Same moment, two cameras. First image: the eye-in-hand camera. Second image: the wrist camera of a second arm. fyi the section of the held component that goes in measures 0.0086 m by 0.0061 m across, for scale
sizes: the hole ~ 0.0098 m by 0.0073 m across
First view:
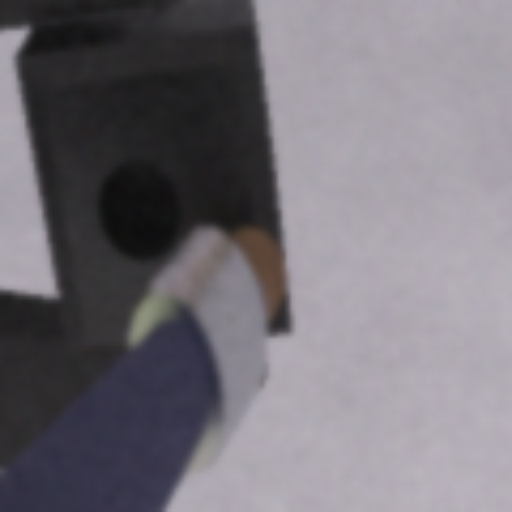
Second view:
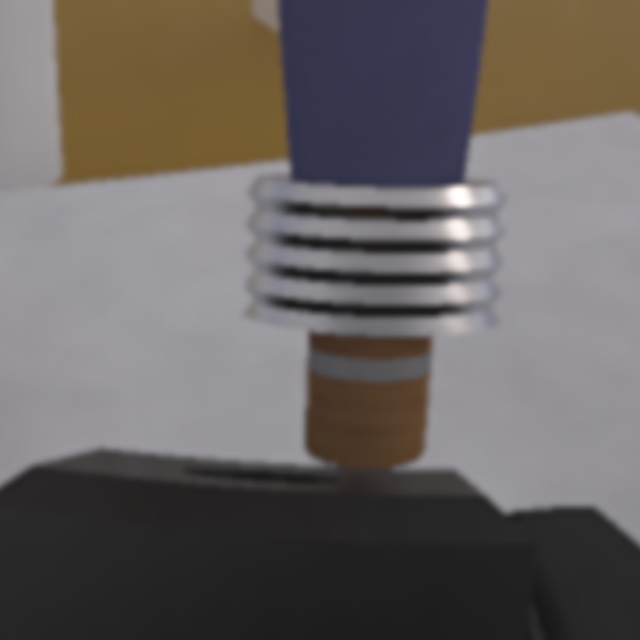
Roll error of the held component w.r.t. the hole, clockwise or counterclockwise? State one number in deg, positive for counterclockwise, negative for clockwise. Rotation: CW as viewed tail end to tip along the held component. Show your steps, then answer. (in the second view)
Across its tip, its midline runs from x=306, y=450 to x=421, y=454
Matched to the hole, that would run from x=306, y=450 to x=421, y=454
So it's rolled about 0°
Final answer: 0
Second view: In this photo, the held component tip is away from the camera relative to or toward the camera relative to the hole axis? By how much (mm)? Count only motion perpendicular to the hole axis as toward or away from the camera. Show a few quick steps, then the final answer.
The second view: tip at x=364, y=452, hole at x=260, y=476
The first view: tip at x=255, y=269, hole at x=139, y=211
Let g be the gap along the axis, d the offset away from the second view's camera, and s the offset to the right in the second view
s ≈ 6.6 mm
In the second view it looks 2.0 mm out along the axis: 0.99 g + 0.1 d - 0.01 s = 2.0
In the first view it looks 11.0 mm across the axis (right is positive): 0.95 d + 0.31 s = 11.0
Solving: g = 1.1 mm, d = 9.4 mm
Final answer: away, 9.4 mm
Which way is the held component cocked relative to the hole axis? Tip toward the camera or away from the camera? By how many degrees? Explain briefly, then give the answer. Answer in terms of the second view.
If it were straight, the held component would be seen about 86° from end-on
It's seen about 67° from end-on
Its tail end leans 86 - 67 = 19° toward the camera, so its tip points away from the camera
Final answer: away, 19°
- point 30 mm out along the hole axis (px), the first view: x=108, y=392
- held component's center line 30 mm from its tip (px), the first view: x=120, y=465
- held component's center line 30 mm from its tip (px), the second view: x=382, y=25
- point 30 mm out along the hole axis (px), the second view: x=287, y=15
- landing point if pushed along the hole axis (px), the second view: x=363, y=467
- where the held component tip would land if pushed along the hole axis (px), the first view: x=255, y=264
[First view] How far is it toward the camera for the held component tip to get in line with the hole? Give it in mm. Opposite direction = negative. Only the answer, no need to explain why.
4.7
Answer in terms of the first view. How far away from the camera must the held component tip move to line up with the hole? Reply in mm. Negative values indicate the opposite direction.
-4.7
